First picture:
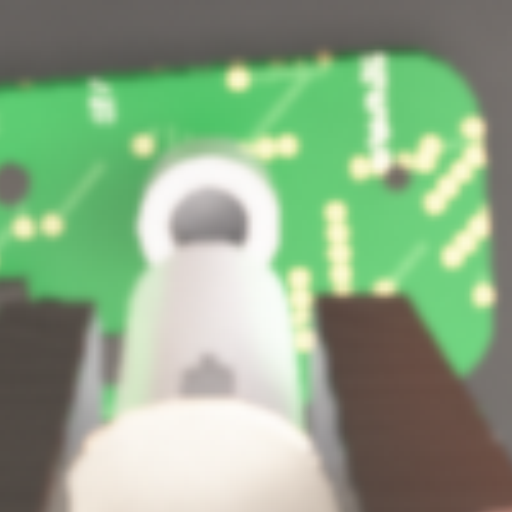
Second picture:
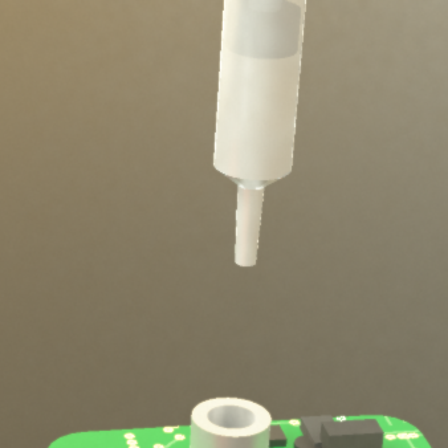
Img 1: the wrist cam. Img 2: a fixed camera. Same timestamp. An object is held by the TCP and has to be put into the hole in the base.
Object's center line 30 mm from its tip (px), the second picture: (259, 73)
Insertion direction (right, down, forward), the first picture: [-0.01, -0.26, 0.97]
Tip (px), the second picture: (245, 262)
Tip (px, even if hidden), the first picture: (208, 274)
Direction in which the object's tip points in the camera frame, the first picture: [-0.01, -0.26, 0.97]
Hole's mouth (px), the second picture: (231, 416)
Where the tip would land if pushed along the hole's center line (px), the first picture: (208, 210)
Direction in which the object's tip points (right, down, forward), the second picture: [-0.07, 0.88, 0.46]
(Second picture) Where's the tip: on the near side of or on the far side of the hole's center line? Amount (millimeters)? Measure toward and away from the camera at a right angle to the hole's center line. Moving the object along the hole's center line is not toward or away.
Near side, 1.5 mm
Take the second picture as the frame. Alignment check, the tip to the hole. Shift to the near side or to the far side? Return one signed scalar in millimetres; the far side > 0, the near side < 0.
1.5
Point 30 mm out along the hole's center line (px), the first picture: (209, 298)
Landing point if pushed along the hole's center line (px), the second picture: (233, 421)
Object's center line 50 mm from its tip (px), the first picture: (208, 457)
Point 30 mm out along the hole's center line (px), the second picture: (244, 245)
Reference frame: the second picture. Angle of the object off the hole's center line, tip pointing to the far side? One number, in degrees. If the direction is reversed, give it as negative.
0
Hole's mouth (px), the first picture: (209, 226)
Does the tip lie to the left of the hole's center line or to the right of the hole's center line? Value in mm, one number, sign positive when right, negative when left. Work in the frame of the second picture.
0.3
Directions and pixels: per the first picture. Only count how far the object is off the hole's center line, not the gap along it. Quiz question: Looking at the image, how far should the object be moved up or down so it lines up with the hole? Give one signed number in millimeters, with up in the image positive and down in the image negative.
-1.5 mm
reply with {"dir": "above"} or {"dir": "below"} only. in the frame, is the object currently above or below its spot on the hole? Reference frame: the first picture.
{"dir": "above"}
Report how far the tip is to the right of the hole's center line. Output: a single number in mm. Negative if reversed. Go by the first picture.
-0.1
